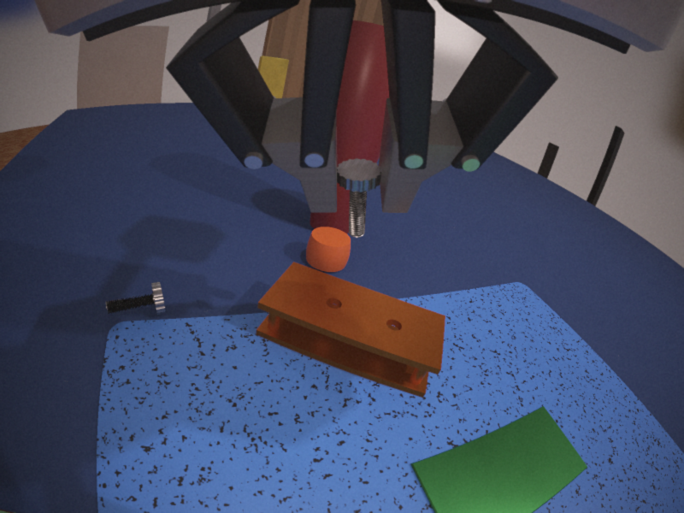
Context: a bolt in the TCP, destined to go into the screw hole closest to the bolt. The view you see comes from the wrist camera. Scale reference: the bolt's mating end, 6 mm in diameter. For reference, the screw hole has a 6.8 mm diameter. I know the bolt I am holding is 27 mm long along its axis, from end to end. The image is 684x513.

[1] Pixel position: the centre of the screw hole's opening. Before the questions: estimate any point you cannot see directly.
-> (334, 303)
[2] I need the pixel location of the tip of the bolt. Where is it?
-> (356, 232)
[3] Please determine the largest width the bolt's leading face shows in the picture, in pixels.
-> 16 px
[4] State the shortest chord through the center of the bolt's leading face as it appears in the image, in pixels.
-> 10 px
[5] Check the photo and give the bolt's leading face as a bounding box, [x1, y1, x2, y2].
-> [348, 227, 364, 237]
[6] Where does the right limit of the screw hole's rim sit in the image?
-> (341, 305)
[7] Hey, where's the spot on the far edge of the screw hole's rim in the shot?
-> (335, 298)
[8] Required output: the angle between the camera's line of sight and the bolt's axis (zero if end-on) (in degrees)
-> 49°
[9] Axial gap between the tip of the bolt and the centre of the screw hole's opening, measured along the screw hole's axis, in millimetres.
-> 35 mm
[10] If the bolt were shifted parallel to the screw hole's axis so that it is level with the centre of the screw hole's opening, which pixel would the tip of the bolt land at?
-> (337, 303)
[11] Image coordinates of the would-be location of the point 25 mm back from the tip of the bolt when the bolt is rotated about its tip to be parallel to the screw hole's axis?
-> (373, 168)
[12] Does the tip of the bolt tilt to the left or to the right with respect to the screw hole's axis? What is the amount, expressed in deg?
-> right, 10°
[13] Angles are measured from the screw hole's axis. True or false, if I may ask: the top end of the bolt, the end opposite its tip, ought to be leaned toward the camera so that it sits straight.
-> False
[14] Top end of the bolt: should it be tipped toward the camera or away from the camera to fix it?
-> away
